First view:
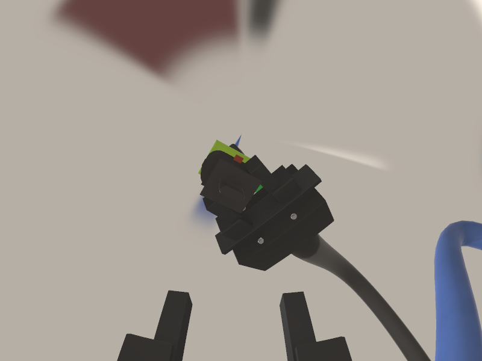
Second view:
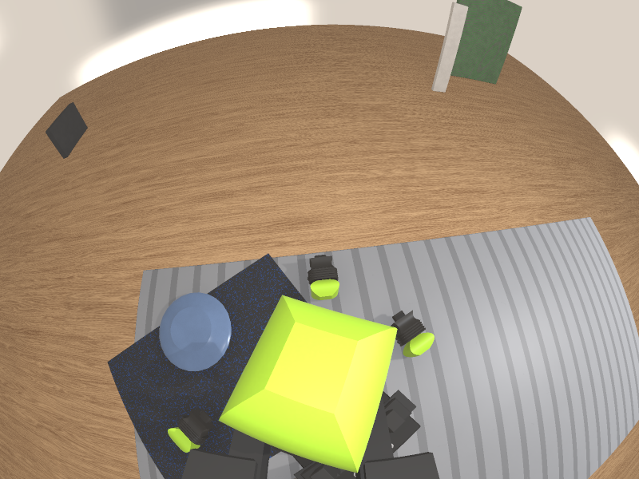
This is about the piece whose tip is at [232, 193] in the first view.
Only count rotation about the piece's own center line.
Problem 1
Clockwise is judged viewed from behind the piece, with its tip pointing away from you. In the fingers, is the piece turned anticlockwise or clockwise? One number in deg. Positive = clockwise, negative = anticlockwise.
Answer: 19.3
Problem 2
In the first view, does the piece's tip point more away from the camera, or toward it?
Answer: toward
